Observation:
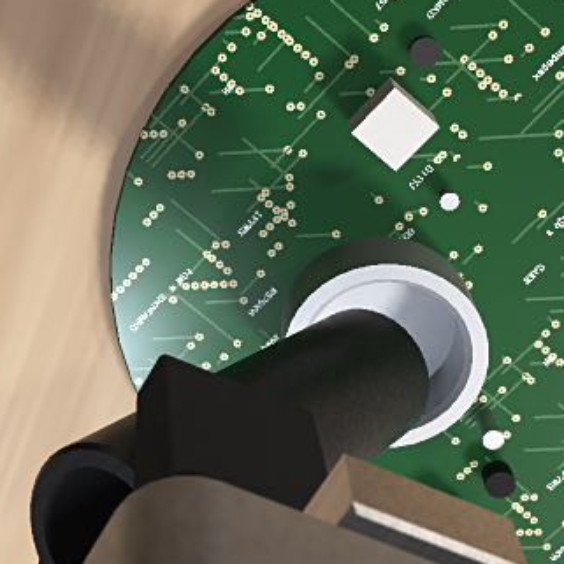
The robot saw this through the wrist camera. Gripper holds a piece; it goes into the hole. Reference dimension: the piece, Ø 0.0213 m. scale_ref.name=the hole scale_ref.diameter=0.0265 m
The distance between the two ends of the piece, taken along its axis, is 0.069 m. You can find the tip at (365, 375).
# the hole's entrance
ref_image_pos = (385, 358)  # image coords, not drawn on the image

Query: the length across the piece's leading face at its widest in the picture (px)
140 px

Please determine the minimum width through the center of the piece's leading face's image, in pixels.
117 px

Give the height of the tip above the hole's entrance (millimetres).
11 mm

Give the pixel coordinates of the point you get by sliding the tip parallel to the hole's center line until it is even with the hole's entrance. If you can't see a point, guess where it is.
(358, 343)

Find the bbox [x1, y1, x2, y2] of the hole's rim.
[305, 285, 465, 428]

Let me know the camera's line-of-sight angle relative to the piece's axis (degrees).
30.0°

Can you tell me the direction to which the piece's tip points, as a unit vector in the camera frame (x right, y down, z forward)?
[0.56, -0.11, 0.82]

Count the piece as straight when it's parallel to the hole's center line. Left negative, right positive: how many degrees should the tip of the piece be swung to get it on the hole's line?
-27.4°

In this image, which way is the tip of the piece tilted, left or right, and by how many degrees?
Right, 27.4 degrees

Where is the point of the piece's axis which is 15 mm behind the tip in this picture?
(321, 402)

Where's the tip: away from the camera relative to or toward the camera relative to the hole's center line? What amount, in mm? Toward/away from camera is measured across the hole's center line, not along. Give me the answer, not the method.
Toward, 4 mm

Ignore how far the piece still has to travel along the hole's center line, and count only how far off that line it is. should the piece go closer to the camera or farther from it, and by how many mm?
farther from the camera, 4 mm

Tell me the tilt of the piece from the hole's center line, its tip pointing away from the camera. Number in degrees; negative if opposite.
+17.7

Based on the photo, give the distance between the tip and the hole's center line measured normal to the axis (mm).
5 mm

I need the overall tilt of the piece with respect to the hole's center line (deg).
32.2°
